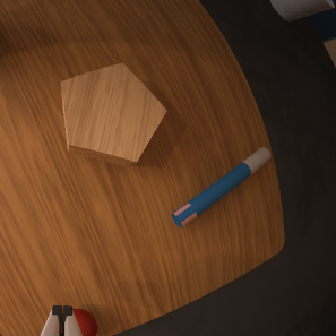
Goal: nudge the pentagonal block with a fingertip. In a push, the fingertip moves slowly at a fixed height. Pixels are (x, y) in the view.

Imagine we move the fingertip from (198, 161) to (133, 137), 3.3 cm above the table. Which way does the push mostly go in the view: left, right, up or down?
left

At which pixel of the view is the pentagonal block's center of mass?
(108, 116)

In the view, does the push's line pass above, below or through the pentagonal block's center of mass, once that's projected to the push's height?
Below it

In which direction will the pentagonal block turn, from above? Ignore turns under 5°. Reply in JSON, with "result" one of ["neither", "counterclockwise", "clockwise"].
{"result": "clockwise"}
